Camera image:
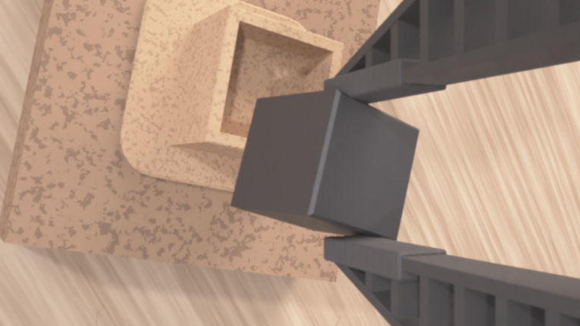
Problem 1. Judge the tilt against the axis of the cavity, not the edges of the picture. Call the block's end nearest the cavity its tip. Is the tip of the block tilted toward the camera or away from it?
toward

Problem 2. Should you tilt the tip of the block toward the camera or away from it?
away

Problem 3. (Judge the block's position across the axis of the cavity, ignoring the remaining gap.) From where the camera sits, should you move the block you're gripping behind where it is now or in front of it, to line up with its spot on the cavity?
Behind

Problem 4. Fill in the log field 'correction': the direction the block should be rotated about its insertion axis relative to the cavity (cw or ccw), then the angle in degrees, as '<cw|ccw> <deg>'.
ccw 5

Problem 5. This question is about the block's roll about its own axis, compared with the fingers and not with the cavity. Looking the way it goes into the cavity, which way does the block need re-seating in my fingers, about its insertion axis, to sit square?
Counterclockwise

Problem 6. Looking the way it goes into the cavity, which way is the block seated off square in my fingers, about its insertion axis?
Clockwise

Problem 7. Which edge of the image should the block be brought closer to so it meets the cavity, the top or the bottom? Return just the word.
top

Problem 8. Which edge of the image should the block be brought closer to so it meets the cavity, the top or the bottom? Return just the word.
top

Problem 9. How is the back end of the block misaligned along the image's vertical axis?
Tilted down

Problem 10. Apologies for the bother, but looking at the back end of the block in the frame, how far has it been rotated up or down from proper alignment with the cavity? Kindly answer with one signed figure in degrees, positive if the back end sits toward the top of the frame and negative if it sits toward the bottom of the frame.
-2°

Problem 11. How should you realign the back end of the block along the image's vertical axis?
Tilt it up
